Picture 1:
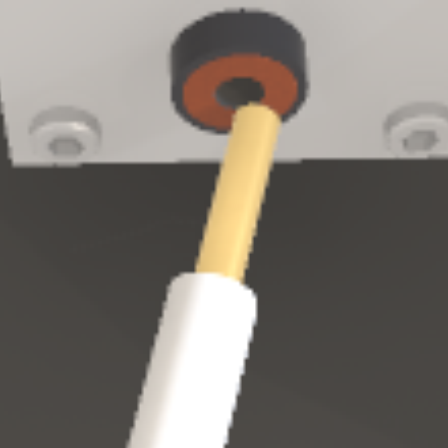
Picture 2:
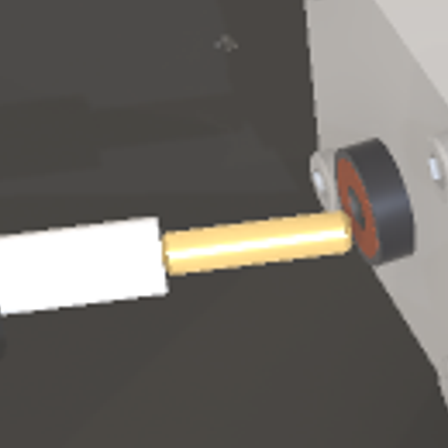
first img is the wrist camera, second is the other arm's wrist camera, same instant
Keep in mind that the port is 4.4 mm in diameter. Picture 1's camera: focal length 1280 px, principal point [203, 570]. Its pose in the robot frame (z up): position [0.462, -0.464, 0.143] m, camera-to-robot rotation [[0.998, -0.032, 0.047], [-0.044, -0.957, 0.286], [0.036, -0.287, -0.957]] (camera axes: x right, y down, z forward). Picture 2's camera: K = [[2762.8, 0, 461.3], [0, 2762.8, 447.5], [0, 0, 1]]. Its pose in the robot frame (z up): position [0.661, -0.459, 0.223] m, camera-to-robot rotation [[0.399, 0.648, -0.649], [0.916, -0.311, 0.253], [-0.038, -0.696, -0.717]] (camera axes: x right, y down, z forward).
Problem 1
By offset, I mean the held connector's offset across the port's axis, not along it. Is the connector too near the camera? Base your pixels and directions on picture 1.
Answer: No
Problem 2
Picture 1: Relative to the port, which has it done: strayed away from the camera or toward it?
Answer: away
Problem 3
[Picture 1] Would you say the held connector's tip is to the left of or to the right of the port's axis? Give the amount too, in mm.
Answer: right, 2 mm
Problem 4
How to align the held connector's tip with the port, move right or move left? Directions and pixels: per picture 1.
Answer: left
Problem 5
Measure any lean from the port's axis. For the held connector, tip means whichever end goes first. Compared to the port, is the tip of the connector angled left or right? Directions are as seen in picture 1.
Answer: Right.
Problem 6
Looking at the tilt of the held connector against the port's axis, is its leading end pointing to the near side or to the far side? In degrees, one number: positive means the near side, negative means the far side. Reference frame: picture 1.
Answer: -1.5
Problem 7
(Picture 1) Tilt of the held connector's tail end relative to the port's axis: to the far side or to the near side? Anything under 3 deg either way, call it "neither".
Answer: neither
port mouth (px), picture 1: [239, 93]
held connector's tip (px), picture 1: [259, 114]
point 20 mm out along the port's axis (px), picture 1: [252, 302]
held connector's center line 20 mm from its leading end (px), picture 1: [208, 318]
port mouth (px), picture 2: [356, 208]
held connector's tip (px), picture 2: [350, 230]
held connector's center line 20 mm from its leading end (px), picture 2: [141, 257]
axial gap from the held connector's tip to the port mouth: 1 mm
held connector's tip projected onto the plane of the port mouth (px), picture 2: [364, 226]
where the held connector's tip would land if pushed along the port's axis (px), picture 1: [258, 100]
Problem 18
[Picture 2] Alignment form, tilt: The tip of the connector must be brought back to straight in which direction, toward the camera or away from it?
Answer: The tip must be brought back 11.5° away from the camera.
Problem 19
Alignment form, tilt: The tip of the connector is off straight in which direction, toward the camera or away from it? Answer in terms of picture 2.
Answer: The tip is off straight by 11.5° toward the camera.
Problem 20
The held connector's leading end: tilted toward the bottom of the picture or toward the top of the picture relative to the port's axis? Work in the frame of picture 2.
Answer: down
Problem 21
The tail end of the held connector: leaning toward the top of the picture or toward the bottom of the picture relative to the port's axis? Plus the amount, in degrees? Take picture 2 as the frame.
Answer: up, 10.0 deg
